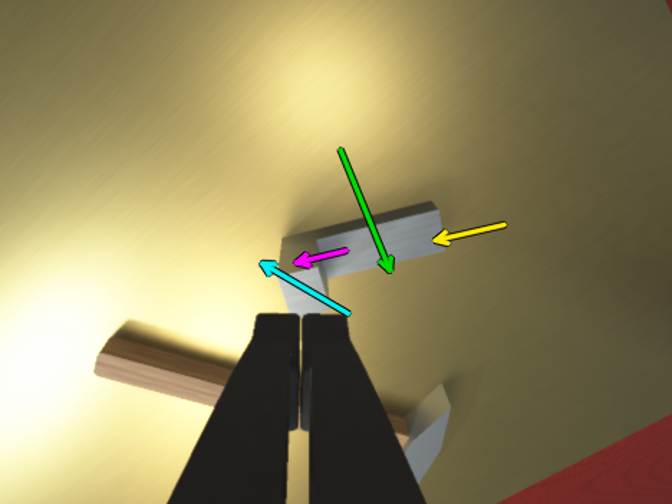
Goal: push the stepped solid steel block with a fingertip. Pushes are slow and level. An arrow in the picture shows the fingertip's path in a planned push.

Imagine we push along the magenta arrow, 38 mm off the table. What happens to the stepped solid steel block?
It slides, and turns counterclockwise by about 10° (seen from above).
